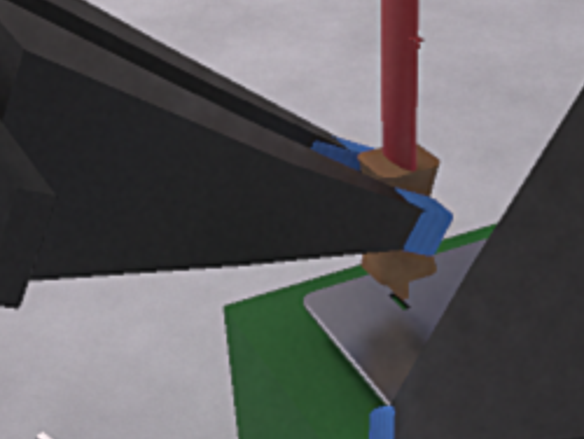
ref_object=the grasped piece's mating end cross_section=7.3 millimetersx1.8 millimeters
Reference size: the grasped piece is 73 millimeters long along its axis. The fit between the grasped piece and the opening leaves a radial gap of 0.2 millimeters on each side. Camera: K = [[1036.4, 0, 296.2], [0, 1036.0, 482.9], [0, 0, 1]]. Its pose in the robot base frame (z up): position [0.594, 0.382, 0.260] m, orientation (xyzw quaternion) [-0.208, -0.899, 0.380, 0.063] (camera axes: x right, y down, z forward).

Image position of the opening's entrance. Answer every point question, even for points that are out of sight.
[399, 301]

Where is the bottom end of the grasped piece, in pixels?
[398, 292]

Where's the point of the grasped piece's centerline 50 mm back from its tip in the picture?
[399, 80]

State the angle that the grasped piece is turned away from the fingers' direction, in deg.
61°

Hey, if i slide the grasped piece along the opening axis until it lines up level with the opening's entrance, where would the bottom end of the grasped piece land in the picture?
[397, 306]

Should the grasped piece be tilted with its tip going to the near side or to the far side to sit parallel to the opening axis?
Far side

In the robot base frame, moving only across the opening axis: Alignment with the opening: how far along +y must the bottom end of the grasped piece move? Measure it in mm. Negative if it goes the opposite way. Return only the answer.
-2

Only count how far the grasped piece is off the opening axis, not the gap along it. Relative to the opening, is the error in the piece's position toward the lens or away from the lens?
Toward the lens

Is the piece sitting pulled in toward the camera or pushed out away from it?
Pulled in toward the camera, 2 mm.

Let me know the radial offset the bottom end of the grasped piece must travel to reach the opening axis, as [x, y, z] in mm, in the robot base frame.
[-1.4, -1.9, 0.0]

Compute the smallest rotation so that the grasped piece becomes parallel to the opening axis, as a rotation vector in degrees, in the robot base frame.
[-3, 0, 0]

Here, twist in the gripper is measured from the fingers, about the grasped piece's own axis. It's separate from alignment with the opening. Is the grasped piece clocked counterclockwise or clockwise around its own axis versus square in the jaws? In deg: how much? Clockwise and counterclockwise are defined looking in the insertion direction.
Hard to tell from this view: probably between 26° clockwise and 6° counterclockwise. A closer look or another angle would help.

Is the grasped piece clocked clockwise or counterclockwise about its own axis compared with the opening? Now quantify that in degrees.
Unclear from this view: somewhere between 24° clockwise and 7° counterclockwise. A closer look or another angle would help.

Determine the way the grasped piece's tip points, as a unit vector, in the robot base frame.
[0.01, 0.06, -1.00]

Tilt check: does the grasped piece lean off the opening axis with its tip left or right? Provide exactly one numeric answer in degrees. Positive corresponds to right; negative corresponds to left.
1
